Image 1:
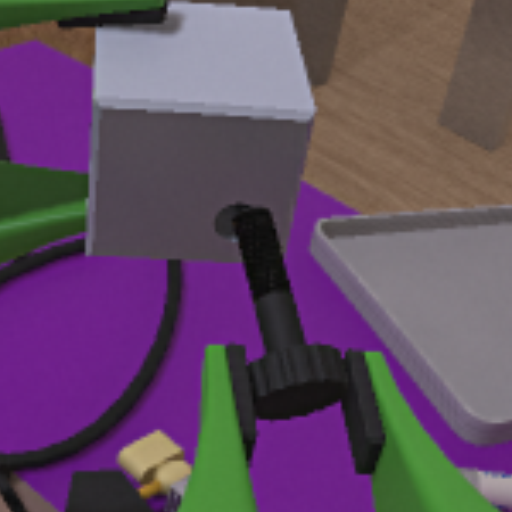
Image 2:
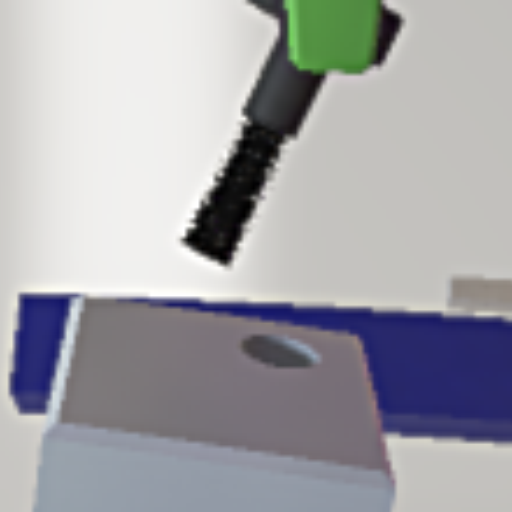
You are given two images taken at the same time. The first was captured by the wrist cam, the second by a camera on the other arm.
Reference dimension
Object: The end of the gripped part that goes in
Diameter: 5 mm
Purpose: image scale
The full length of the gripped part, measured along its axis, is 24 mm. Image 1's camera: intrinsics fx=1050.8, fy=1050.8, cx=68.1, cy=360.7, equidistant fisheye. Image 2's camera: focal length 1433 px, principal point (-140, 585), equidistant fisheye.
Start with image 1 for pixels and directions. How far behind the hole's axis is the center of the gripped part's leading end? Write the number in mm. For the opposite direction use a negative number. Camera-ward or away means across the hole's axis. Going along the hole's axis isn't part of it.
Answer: -7.1

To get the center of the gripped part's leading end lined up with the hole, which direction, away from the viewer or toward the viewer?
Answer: away

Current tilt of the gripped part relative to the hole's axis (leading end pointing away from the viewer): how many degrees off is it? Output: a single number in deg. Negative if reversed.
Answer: -21

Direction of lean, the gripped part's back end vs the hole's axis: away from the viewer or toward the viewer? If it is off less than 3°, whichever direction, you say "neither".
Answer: away

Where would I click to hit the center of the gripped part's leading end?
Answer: (251, 216)

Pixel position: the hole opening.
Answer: (238, 223)

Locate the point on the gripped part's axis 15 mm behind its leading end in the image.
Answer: (280, 327)

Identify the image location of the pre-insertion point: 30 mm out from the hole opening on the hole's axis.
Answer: (258, 397)

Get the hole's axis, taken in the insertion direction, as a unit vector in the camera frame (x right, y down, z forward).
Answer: [0.04, -0.74, 0.67]

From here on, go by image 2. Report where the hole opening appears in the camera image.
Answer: (279, 351)

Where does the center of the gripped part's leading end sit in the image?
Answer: (204, 254)

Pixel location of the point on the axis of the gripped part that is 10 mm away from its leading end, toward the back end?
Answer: (259, 144)

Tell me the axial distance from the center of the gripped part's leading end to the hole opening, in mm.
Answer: 7.4 mm

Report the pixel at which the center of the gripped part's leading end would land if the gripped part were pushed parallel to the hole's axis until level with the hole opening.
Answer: (192, 338)

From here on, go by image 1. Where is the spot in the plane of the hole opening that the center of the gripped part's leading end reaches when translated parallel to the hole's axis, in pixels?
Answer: (246, 179)

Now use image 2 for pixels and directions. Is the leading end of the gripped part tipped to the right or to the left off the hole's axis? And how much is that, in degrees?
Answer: left, 17°

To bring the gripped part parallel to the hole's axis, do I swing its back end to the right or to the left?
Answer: left
